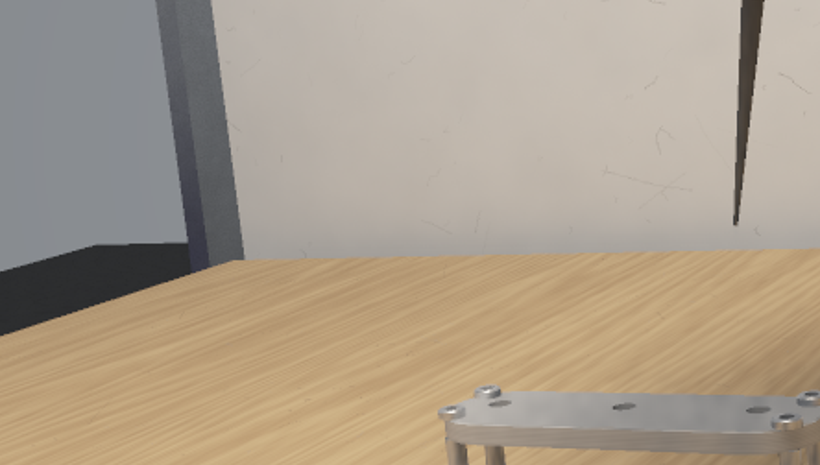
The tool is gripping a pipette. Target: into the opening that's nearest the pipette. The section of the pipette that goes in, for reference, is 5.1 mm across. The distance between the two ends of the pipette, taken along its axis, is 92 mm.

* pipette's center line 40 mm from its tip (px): (749, 49)
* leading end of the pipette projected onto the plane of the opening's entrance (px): (754, 413)
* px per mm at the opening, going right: 4.4
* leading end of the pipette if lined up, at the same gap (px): (739, 223)
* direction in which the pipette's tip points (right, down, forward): [-0.06, 0.99, 0.15]
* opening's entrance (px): (758, 409)
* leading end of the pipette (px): (735, 225)
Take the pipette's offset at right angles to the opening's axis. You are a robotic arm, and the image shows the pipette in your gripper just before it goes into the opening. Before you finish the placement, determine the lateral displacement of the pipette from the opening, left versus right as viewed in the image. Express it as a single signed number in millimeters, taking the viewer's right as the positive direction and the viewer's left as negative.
-1 mm
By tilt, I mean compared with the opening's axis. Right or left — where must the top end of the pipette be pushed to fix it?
It must be pushed to the left.
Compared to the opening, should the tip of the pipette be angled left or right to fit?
Right.
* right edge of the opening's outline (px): (771, 408)
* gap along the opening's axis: 44 mm
